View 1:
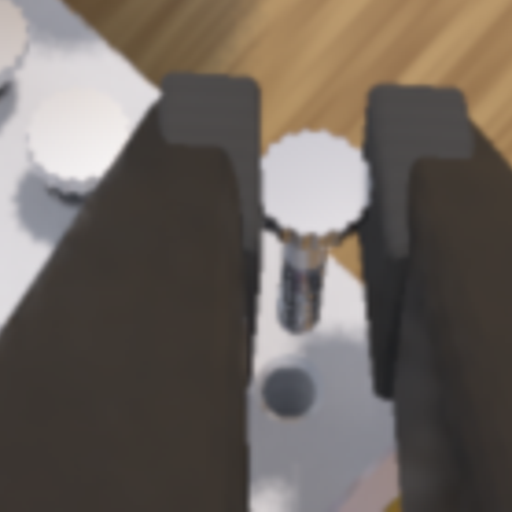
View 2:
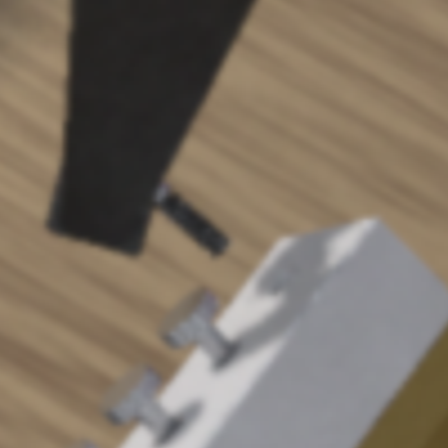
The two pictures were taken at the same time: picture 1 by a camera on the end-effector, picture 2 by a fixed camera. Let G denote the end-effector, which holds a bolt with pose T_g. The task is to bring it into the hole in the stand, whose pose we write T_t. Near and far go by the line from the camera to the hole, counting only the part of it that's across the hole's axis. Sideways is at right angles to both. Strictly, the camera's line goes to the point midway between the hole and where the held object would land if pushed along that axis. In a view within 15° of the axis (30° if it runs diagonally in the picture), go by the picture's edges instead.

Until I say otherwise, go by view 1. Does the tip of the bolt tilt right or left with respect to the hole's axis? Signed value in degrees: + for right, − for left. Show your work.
Tip at [297, 315]
10 mm back along its center line: [306, 239]
If it were straight, that would be at [311, 248]
The difference has a component of 6.0 px left
At about 15.84 px/mm, that's 6.0 / 15.84 = 0.4 mm
Its tail end leans asin(0.4 / 10) = 2° that way, so its tip points right
Answer: 2

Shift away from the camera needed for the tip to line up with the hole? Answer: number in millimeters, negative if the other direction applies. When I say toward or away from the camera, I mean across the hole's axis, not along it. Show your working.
View 1: tip at [297, 315], hole at [289, 388]
View 2: tip at [222, 249], hole at [281, 280]
Let g be the gap along the axis, d the offset away from view 1's camera, and s the offset to the right in view 1
s ≈ -0.4 mm
In view 1 it looks 4.6 mm out along the axis: 0.38 g + 0.92 d = 4.6
In view 2 it looks 6.6 mm out along the axis: 0.96 g + 0.15 d + 0.24 s = 6.6
Solving: g = 6.6 mm, d = 2.3 mm
Answer: -2.3

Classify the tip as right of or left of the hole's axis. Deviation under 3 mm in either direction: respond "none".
none
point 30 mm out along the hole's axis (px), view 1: [331, 182]
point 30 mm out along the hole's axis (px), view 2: [79, 77]
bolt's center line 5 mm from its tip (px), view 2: [187, 218]
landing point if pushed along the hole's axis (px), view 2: [266, 293]
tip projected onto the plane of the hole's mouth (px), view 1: [289, 356]

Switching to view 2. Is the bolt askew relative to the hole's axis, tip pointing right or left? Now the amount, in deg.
4° right

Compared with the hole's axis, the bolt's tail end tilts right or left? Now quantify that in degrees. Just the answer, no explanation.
4° left
